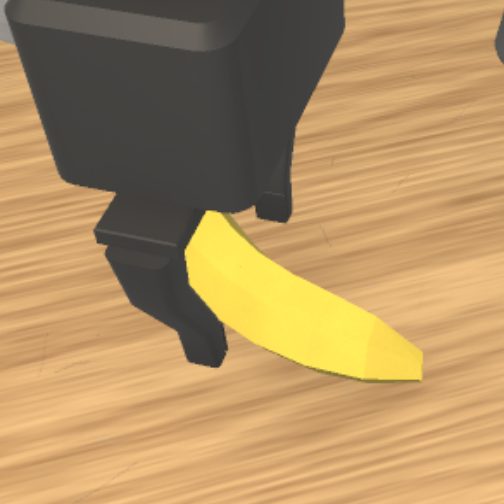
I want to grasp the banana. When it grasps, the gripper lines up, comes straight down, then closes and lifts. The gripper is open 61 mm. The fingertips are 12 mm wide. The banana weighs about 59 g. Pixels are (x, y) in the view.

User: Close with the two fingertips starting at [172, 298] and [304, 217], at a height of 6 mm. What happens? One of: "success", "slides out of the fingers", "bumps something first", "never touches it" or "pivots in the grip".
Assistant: success
